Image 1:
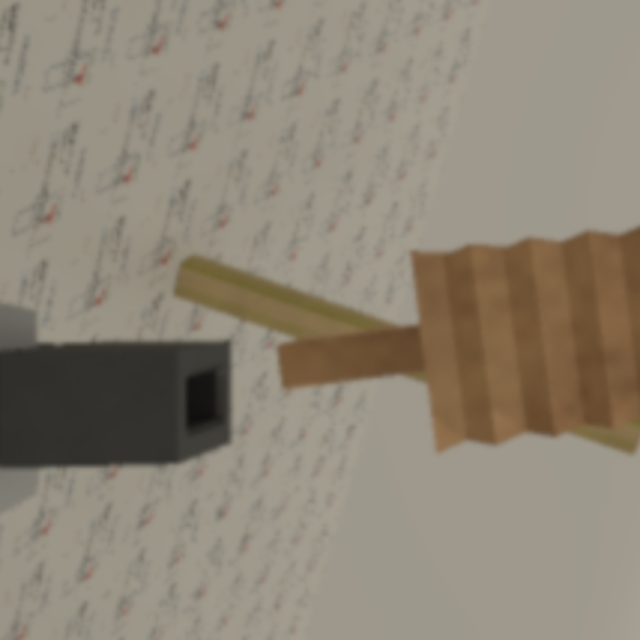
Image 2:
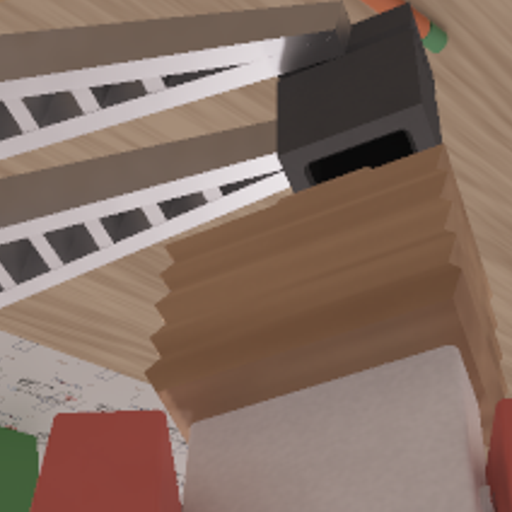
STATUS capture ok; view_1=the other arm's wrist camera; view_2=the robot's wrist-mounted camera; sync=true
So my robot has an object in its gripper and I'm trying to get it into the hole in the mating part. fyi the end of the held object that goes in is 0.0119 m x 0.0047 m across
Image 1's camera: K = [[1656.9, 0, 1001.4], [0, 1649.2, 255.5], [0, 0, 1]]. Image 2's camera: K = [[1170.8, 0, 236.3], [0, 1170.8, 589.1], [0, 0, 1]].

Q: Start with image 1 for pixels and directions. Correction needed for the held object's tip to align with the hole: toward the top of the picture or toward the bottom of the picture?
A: Down

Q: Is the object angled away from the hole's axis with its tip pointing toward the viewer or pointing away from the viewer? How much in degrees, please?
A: Toward, 1°

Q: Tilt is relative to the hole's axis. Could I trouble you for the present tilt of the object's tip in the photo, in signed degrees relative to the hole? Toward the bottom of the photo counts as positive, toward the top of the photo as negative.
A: +7°

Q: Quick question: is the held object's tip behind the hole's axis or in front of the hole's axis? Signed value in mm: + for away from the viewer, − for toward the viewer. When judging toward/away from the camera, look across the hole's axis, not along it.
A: -3.5

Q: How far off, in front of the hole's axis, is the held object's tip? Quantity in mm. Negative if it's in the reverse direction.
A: 3.5
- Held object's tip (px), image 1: [291, 363]
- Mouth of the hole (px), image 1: [206, 399]
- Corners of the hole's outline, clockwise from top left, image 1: [187, 377], [223, 368], [223, 419], [187, 431]
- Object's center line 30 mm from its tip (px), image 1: [592, 325]
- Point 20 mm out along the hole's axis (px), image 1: [410, 395]
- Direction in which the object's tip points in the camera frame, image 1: [-0.97, 0.12, -0.20]
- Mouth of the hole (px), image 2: [362, 167]
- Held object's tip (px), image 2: [329, 198]
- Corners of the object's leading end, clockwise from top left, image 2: [278, 199], [369, 166], [381, 198], [291, 230]
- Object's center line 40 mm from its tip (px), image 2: [331, 420]
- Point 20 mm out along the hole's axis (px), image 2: [370, 275]
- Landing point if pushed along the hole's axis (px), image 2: [327, 152]
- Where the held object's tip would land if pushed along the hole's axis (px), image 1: [196, 364]
